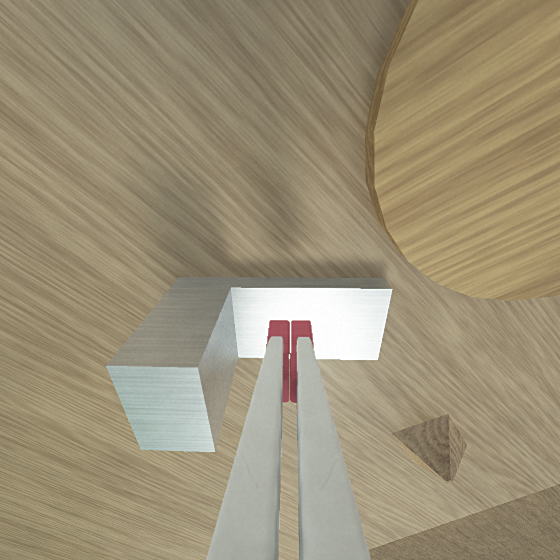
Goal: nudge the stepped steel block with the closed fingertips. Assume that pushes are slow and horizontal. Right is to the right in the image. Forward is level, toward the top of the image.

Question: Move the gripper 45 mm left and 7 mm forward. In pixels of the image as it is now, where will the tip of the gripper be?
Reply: (185, 314)

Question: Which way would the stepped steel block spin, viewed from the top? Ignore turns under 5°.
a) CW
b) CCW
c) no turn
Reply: b

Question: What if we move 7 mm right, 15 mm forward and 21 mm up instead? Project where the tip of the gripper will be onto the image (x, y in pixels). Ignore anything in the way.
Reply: (311, 335)

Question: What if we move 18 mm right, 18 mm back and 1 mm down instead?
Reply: (327, 361)

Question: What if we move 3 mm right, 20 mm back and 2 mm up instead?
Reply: (296, 368)
